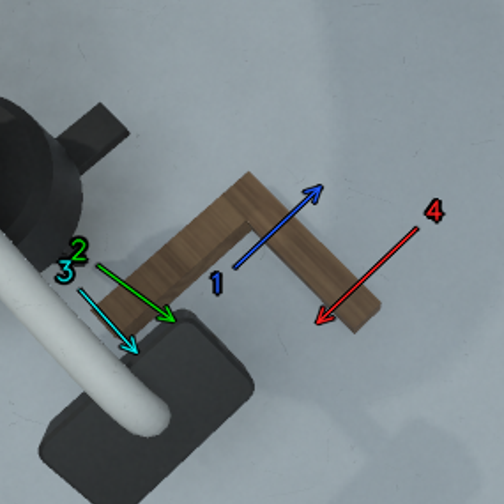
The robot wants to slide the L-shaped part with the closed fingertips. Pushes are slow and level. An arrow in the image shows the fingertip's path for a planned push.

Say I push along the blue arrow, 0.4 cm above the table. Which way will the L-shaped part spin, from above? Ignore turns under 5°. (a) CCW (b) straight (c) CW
b
